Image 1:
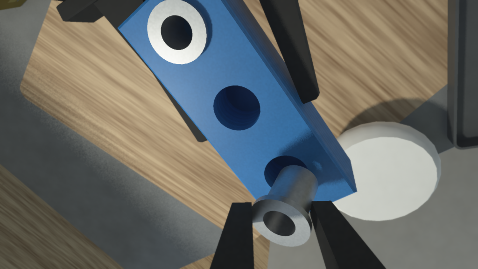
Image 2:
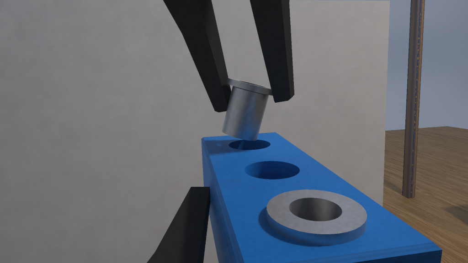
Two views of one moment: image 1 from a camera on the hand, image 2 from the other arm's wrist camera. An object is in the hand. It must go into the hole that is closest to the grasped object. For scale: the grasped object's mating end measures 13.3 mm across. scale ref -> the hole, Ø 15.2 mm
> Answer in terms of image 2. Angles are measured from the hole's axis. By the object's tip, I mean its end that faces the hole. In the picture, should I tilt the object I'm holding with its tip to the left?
No

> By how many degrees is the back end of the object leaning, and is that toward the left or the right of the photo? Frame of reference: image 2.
16°, toward the right.

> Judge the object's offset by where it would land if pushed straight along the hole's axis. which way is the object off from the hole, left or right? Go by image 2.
left

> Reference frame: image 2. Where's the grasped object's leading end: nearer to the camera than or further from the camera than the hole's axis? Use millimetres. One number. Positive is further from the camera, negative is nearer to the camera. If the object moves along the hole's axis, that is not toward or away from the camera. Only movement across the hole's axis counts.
1.7

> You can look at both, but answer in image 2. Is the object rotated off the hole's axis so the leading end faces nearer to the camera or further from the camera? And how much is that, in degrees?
nearer, 1 deg

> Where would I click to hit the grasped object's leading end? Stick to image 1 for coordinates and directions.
[298, 181]

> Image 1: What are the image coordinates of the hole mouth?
[286, 175]

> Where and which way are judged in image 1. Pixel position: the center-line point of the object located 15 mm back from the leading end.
[283, 213]

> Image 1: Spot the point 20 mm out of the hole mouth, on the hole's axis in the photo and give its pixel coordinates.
[281, 213]

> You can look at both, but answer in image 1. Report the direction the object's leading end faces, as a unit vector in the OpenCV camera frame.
[0.42, -0.52, 0.75]

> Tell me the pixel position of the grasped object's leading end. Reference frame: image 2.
[239, 134]

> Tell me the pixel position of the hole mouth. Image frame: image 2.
[249, 144]

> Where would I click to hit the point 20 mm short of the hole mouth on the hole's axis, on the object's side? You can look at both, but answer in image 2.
[248, 89]

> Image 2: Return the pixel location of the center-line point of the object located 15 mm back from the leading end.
[249, 95]

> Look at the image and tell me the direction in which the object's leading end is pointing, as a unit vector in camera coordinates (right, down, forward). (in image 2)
[-0.24, 0.95, 0.20]

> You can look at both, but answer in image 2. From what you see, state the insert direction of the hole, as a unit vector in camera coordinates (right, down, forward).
[0.03, 0.98, 0.22]

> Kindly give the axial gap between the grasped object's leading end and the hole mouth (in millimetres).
3.3 mm

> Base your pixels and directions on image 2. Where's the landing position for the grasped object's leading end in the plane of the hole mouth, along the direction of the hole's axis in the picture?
[239, 143]

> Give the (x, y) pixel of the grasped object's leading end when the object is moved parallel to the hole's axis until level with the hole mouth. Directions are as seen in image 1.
[298, 176]
